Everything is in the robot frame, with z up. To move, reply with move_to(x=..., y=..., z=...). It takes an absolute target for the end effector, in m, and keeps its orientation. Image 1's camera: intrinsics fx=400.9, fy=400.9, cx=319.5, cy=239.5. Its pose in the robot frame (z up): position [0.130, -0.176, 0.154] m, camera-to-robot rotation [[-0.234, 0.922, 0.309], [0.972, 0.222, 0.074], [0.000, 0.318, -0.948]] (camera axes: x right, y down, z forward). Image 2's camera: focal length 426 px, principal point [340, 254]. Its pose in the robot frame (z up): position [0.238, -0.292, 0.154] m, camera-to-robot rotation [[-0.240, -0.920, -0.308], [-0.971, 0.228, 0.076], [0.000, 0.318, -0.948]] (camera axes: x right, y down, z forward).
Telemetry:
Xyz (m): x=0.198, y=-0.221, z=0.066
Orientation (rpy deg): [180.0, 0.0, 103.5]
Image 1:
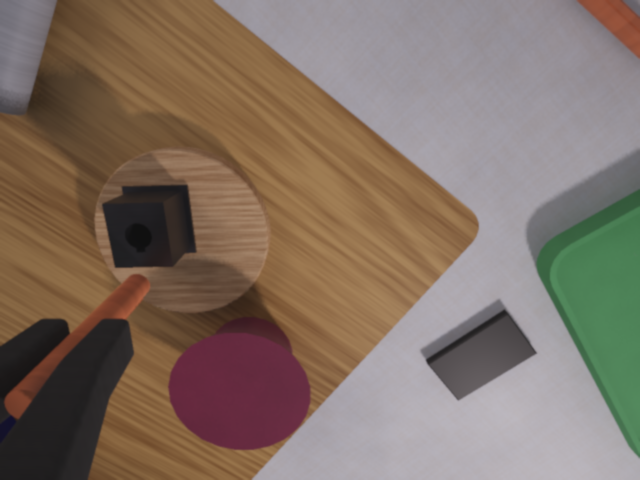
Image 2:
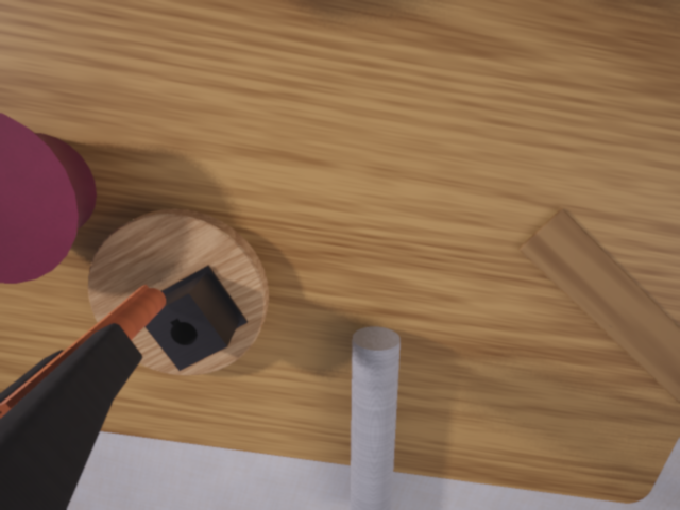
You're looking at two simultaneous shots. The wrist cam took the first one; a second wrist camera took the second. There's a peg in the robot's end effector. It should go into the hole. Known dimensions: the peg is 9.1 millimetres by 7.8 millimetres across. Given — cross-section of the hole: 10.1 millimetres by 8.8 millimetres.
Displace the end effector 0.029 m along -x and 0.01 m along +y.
move_to(x=0.169, y=-0.211, z=0.066)

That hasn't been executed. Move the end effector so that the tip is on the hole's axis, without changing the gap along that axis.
move_to(x=0.183, y=-0.224, z=0.066)
